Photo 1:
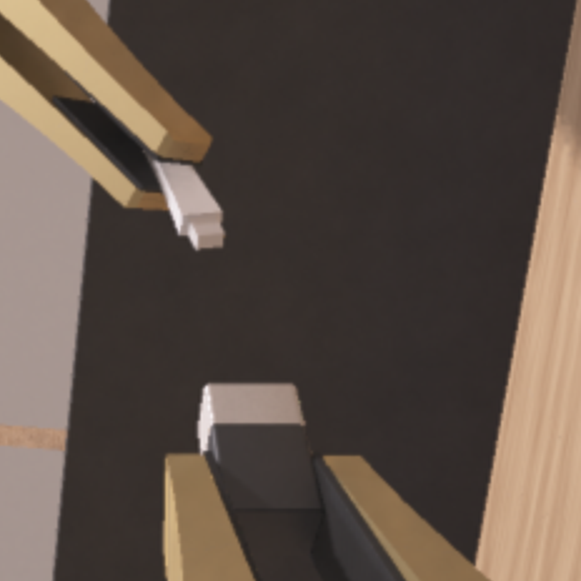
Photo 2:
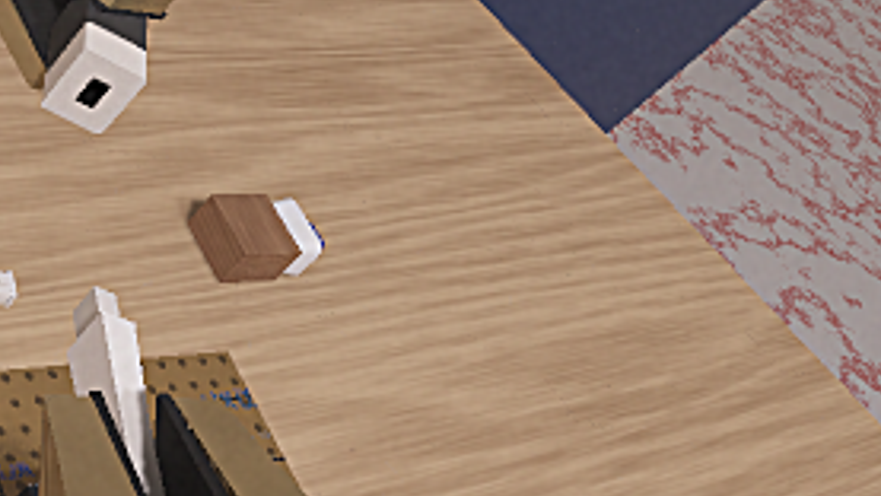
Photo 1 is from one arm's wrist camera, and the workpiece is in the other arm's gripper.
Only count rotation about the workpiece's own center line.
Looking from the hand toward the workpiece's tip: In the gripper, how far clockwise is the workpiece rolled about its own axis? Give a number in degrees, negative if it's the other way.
+26
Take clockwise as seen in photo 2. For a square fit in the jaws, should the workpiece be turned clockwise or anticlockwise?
Anticlockwise
